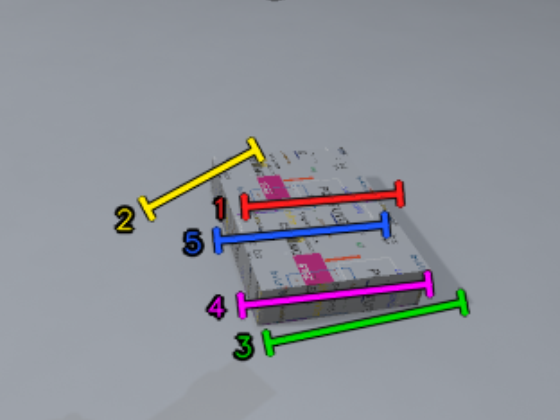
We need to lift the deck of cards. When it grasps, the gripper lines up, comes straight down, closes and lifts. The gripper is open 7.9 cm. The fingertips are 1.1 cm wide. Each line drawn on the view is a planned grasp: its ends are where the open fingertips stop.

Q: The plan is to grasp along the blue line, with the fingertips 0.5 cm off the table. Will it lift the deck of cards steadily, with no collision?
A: Yes
